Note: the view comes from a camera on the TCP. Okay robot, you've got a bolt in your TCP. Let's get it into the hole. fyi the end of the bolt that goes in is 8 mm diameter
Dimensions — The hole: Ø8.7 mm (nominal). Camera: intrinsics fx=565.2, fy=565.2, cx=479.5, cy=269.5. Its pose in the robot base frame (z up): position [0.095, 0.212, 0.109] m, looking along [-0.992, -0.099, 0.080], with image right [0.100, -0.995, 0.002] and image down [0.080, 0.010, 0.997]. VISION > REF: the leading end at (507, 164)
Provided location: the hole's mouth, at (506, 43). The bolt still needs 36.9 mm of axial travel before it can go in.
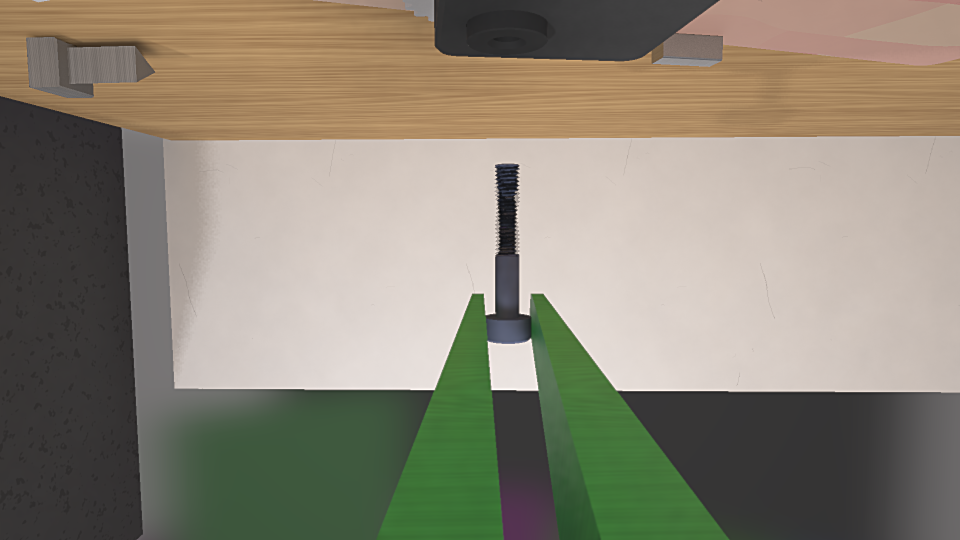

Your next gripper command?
It's lined up and straight, so slide it straight in.
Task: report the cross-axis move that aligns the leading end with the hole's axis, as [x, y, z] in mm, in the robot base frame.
[0.1, 0.2, 0.0]
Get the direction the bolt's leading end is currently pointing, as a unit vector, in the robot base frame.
[0.00, 0.00, -1.00]
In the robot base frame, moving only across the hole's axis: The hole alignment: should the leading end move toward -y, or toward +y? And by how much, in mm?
0.2 mm +y
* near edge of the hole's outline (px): (506, 38)
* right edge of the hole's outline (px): (521, 42)
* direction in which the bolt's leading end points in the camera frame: [-0.01, -1.00, -0.08]
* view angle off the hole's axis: 73°
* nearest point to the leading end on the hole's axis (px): (506, 164)
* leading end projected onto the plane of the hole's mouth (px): (507, 43)
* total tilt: 0°
